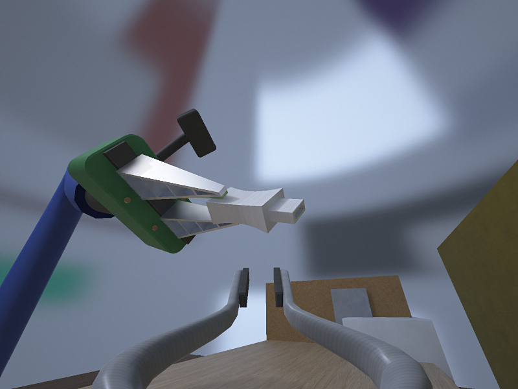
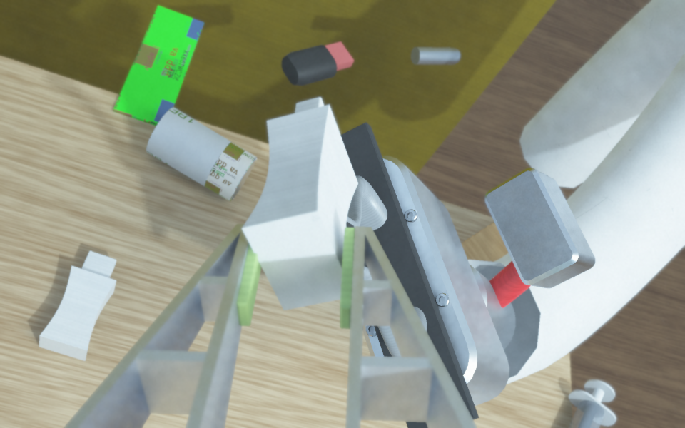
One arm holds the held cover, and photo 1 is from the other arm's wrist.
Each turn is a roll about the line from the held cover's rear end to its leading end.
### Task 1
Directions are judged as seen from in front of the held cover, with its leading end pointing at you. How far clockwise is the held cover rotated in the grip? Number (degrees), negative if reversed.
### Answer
17

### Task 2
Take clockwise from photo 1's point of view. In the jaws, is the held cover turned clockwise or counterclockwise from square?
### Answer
clockwise

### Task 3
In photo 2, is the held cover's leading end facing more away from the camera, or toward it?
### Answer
away
